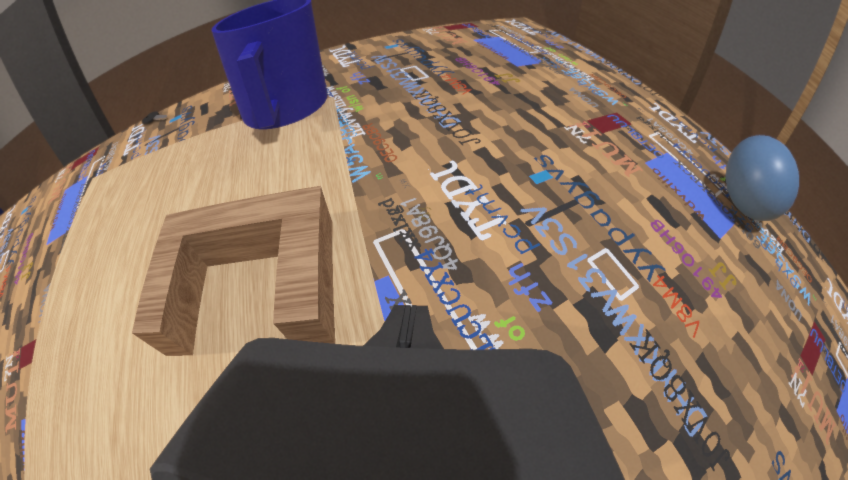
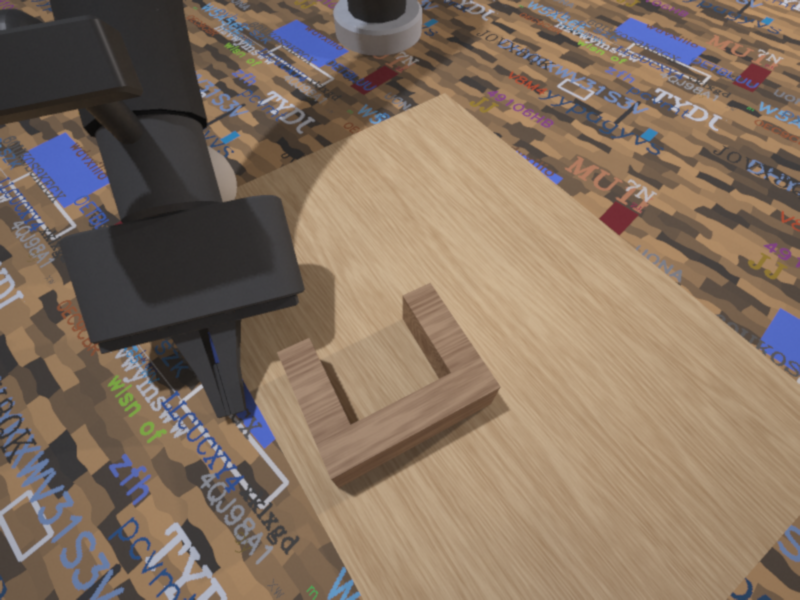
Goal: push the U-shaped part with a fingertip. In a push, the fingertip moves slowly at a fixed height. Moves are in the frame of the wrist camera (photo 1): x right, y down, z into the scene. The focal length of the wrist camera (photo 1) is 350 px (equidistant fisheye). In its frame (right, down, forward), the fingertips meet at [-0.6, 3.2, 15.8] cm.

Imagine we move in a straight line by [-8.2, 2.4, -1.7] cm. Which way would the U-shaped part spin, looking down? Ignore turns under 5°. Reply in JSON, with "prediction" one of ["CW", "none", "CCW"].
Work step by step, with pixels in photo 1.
The push goes from [411, 310] to [236, 359].
In photo 1, it goes mostly left.
The center of mass is at [237, 260]. Projected to the push's height, it's at [245, 271].
The push's line passes below the center of mass.
Pushing left, below the center of mass, turns it clockwise.
Answer: {"prediction": "CW"}
